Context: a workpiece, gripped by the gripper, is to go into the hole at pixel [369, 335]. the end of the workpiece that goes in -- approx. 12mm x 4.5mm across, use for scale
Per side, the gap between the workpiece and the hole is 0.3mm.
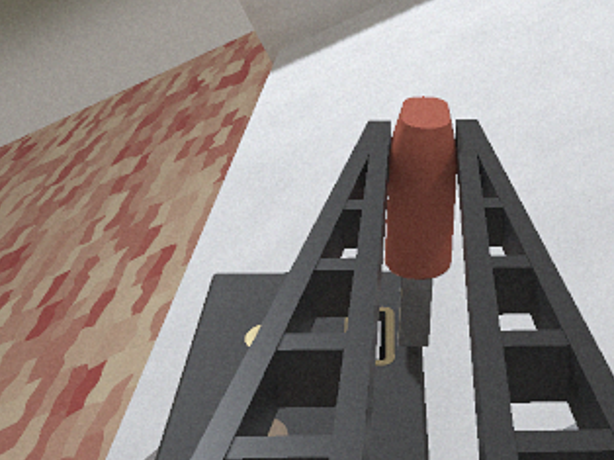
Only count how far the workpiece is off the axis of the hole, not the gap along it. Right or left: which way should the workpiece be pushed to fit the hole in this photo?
It should be pushed to the left.
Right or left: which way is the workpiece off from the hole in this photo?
It's off to the right.
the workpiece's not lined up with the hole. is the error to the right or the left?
to the right
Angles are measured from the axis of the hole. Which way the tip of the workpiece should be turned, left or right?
It should be turned to the right.
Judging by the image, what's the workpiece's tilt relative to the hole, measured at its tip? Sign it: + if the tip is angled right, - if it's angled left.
-2°
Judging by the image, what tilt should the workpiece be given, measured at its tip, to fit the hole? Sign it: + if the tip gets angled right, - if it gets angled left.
2°
